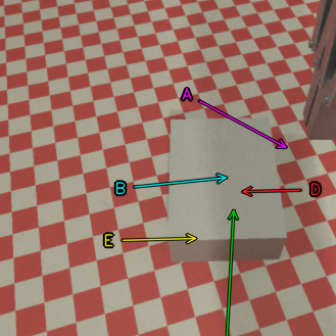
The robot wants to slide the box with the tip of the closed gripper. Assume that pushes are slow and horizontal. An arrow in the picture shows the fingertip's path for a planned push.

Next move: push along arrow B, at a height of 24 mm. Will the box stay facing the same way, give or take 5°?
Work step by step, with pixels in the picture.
The push goes from [134, 186] to [225, 177].
In the picture, it goes mostly right.
The center of mass is at [222, 186]. Projected to the push's height, it's at [223, 178].
The push's line passes through the center of mass.
Pushing right, through the center of mass, slides it with almost no turn.
Answer: Yes.
